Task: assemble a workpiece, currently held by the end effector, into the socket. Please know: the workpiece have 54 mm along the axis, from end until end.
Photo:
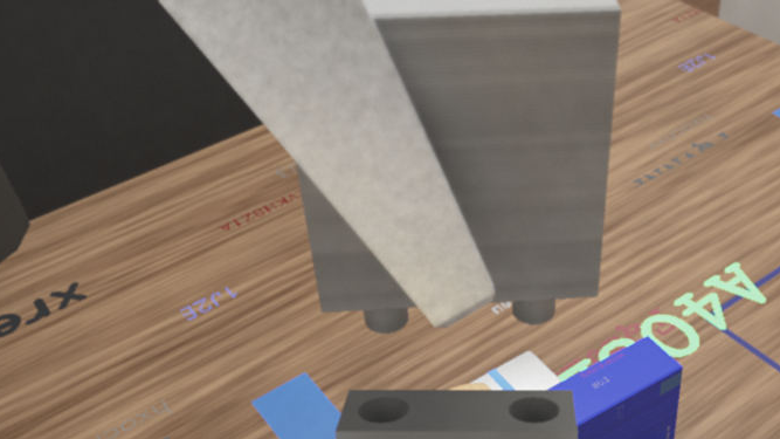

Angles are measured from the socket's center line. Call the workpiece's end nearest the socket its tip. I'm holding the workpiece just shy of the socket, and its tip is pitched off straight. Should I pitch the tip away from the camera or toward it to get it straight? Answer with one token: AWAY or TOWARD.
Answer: TOWARD
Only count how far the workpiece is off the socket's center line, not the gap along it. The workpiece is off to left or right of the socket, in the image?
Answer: Right
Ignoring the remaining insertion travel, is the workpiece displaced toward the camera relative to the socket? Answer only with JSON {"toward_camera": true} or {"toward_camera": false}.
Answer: {"toward_camera": false}
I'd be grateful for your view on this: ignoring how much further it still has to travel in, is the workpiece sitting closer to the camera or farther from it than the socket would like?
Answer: farther
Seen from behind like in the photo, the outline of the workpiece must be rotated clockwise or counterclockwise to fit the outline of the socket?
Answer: clockwise
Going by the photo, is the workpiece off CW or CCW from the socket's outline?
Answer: It's off 5° CCW.
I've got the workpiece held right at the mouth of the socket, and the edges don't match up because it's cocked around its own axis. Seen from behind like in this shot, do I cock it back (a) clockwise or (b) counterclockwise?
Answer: a
